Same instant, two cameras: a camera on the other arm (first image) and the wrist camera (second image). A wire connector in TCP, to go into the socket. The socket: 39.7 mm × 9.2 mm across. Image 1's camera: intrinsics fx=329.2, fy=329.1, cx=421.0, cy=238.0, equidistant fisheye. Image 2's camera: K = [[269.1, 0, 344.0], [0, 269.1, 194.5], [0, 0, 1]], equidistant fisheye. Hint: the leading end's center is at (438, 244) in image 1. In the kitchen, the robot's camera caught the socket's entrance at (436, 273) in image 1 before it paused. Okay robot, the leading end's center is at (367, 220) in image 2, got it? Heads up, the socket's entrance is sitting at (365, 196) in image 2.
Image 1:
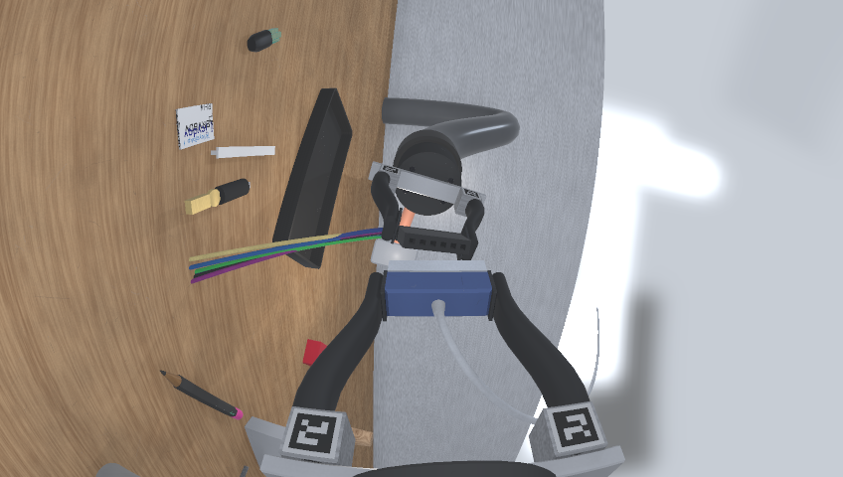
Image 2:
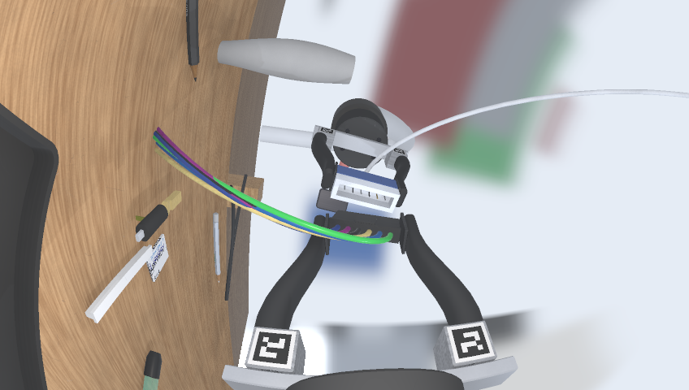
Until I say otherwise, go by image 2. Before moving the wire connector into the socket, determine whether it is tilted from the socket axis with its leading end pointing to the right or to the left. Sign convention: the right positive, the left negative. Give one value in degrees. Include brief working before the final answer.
Leading end at (367, 220)
10 mm back along its center line: (365, 225)
If it were straight, that would be at (368, 230)
The difference has a component of 2.4 px to the left
At about 1.68 px/mm, that's 2.4 / 1.68 = 1.4 mm
Its rear end leans asin(1.4 / 10) = 8° that way, so its leading end points to the right
So: 8
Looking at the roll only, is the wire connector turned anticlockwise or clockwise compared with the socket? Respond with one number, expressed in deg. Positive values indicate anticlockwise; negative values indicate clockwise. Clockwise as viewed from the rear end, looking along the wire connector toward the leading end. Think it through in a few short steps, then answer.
Across its leading end, its midline runs from (337, 216) to (398, 225)
Matched to the socket, that would run from (338, 210) to (397, 231)
So it's rolled about 12° anticlockwise
So: 12
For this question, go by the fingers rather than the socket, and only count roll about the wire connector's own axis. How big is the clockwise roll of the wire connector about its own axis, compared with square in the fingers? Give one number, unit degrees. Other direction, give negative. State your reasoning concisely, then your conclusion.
Across its leading end, its midline runs from (337, 216) to (398, 225)
Square in the fingers, that would run from (337, 219) to (399, 221)
So it's rolled about 6° clockwise
So: 6
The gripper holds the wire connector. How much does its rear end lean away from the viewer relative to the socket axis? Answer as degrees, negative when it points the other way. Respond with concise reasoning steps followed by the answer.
Leading end at (367, 220)
10 mm back along its center line: (365, 225)
If it were straight, that would be at (368, 230)
The difference has a component of 4.3 px toward the viewer
At about 1.33 px/mm, that's 4.3 / 1.33 = 3.2 mm
Its rear end leans asin(3.2 / 10) = 19° that way, so its leading end points away from the viewer
So: -19
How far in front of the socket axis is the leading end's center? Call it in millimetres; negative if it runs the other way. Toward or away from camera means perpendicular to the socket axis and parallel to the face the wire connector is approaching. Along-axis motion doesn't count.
-3.7
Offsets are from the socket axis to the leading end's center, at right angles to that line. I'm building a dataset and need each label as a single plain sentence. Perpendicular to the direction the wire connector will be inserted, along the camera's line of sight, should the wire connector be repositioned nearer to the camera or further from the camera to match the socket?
It should be repositioned nearer to the camera.
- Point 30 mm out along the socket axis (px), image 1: (434, 243)
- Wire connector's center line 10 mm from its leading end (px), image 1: (433, 240)
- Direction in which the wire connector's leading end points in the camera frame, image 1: [0.25, 0.23, -0.94]
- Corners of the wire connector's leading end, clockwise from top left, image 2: (338, 209), (399, 218), (397, 231), (337, 222)
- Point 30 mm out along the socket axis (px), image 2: (367, 222)
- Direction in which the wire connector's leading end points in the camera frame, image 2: [0.20, -0.21, 0.96]
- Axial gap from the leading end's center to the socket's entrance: 23.4 mm
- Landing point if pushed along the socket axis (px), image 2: (366, 201)
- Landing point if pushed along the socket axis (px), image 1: (440, 268)
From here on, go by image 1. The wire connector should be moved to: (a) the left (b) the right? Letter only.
a
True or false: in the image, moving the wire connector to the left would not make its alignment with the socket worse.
True
